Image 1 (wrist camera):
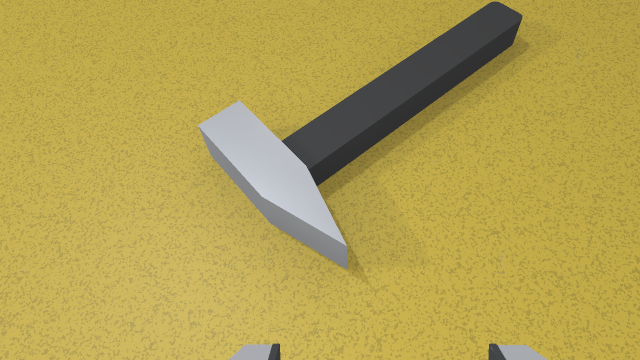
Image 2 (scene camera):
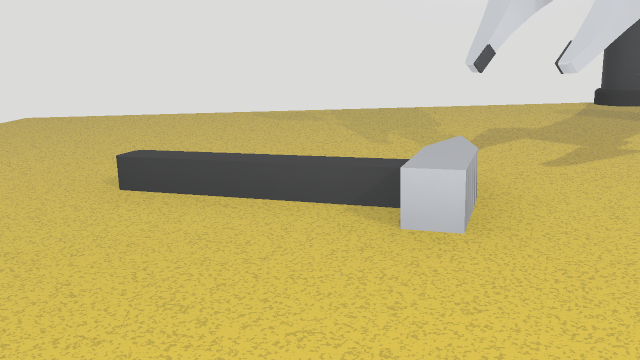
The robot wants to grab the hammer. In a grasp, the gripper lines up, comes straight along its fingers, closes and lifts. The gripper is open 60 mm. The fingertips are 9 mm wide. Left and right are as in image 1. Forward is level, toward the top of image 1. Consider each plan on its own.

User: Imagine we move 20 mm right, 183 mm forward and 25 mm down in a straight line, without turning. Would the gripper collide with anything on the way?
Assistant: No.

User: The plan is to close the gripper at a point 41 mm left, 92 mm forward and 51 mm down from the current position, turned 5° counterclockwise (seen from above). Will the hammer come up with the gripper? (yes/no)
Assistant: yes

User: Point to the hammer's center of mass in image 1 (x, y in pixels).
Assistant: [284, 164]

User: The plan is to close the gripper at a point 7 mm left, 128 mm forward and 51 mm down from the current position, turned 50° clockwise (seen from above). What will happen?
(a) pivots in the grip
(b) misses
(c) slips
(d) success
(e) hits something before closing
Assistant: d
